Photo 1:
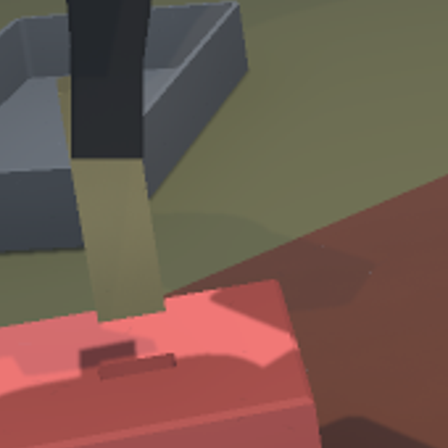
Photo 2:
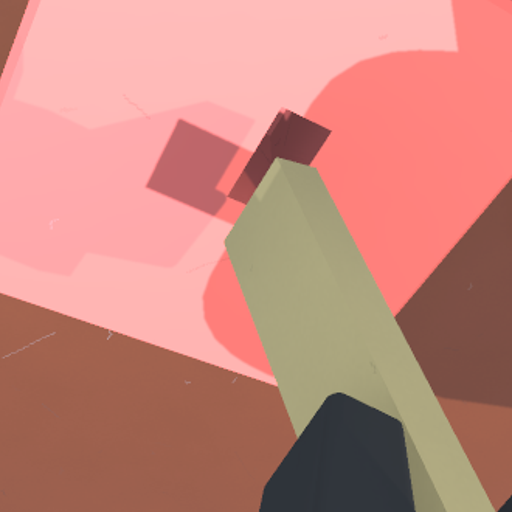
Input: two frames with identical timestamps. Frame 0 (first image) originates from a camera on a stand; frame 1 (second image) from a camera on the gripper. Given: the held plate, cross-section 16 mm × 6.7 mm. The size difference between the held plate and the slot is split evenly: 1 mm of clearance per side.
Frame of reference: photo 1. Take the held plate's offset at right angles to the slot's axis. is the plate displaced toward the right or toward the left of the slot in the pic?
toward the right
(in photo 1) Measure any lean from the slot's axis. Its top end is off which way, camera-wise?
Toward the camera.
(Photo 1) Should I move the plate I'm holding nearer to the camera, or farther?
I should move it nearer.
